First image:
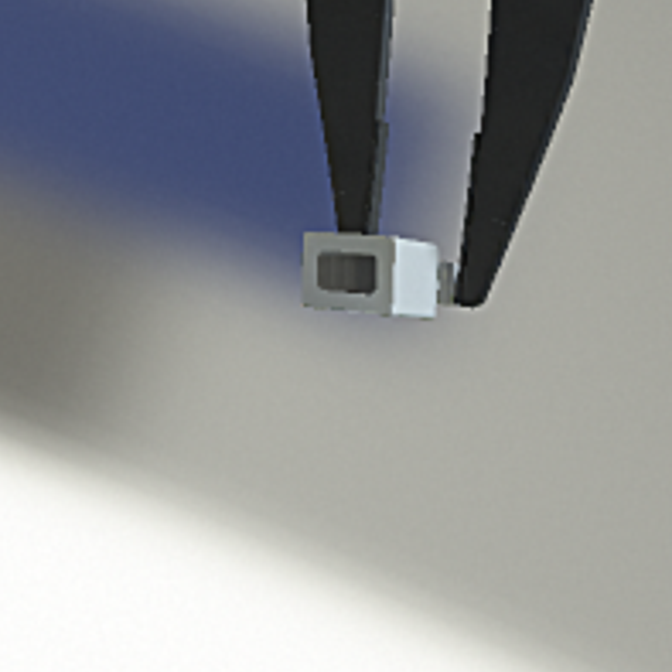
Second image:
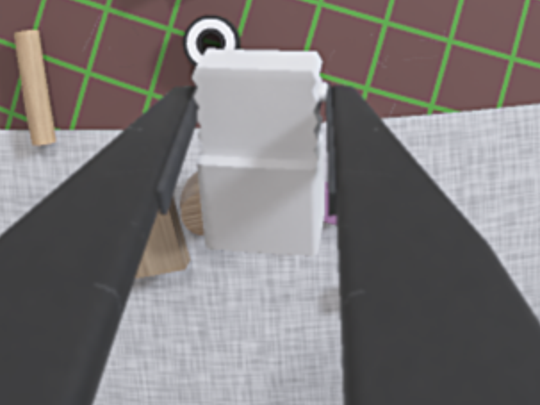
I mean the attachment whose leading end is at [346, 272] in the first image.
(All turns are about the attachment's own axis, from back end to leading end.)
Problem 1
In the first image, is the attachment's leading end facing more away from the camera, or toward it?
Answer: toward
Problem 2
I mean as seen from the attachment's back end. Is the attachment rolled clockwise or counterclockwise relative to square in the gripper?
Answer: clockwise
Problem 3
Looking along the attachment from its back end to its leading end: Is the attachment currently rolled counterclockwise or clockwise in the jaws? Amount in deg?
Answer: clockwise, 5 deg
